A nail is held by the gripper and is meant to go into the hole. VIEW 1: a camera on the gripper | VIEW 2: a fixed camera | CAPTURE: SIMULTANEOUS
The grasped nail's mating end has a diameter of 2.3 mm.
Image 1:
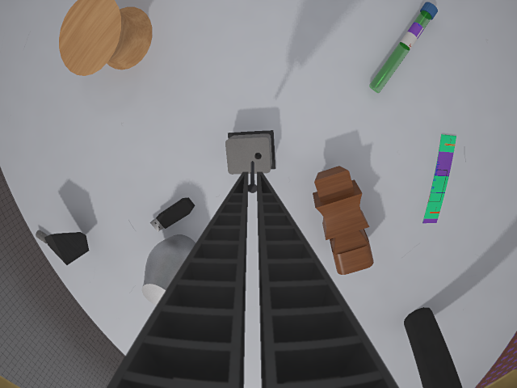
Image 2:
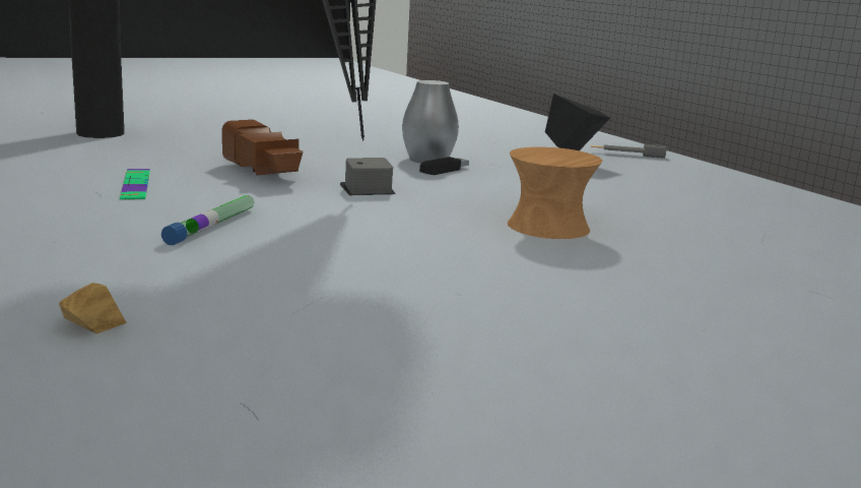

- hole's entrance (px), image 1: [258, 156]
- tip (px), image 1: [252, 161]
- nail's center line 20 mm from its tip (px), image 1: [252, 173]
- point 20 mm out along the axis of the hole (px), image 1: [254, 162]
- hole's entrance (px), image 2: [359, 163]
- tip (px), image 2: [363, 141]
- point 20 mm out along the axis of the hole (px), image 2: [361, 137]
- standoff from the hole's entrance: 16.8 mm
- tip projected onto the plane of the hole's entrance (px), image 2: [362, 163]
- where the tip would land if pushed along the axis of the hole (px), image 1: [255, 155]

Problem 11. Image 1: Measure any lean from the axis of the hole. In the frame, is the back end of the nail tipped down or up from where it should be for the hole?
down

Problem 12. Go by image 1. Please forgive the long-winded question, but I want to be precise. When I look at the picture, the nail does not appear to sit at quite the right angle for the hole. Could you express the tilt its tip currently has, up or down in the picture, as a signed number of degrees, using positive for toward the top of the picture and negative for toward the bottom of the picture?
+7°

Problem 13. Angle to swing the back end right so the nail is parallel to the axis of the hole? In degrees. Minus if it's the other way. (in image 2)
9

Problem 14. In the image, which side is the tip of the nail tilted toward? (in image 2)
Right

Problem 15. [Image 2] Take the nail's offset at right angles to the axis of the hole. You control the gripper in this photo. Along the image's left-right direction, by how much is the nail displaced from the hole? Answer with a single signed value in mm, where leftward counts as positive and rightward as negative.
-1.7 mm

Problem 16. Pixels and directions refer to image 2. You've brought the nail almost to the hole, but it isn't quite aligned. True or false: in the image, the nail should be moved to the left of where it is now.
True
